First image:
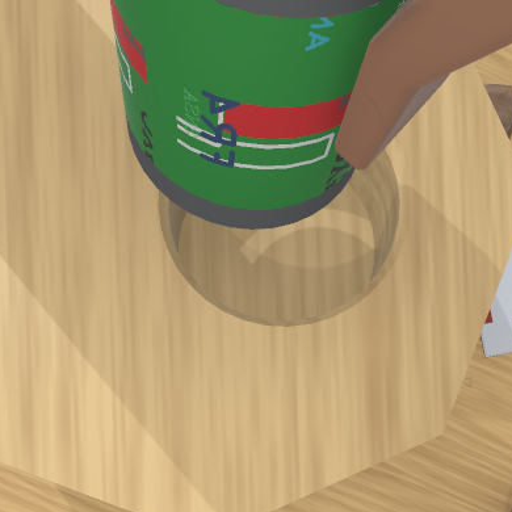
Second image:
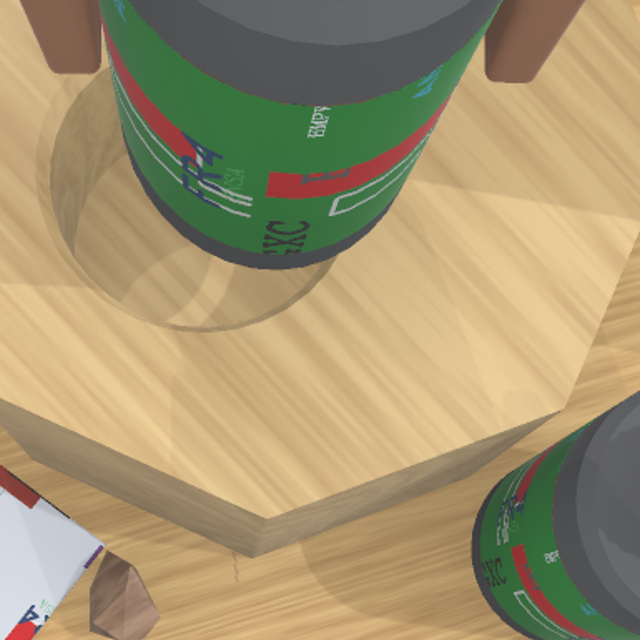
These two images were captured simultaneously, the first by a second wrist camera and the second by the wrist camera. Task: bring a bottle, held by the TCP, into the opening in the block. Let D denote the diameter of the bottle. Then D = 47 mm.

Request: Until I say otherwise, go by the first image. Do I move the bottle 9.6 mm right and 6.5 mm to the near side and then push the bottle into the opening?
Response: Not yet. Tilt the bottle's top 4.5° left and 7.7° to the near side, pivoting on its lower end. Then make that move, and push it straight in.
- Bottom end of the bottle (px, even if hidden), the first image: (245, 129)
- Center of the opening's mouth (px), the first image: (284, 200)
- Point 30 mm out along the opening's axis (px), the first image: (302, 88)
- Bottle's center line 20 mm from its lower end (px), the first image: (259, 21)
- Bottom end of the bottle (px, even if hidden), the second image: (270, 119)
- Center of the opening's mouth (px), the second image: (198, 174)
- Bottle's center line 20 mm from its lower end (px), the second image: (286, 11)
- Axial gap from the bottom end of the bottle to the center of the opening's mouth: 11.6 mm
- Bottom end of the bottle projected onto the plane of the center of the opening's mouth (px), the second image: (264, 174)
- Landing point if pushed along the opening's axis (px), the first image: (244, 168)
